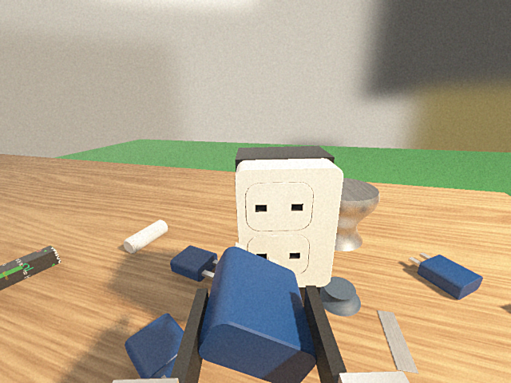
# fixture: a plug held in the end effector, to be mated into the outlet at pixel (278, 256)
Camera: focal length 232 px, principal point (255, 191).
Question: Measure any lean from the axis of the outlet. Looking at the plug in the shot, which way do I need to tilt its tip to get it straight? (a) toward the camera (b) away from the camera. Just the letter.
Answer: a

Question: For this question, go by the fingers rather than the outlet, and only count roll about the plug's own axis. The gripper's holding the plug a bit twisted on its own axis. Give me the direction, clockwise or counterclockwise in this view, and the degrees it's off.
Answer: Clockwise, 28.7°

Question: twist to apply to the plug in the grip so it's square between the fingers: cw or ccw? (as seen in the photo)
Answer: ccw

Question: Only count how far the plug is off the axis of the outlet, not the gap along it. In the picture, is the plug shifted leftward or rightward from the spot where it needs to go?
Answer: It's shifted leftward.

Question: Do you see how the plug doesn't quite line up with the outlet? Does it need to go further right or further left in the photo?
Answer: It needs to go further right.

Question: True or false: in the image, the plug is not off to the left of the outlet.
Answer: False

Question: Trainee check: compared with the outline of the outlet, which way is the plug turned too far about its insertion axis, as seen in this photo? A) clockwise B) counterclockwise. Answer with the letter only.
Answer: A

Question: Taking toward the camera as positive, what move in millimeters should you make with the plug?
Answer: -13 mm
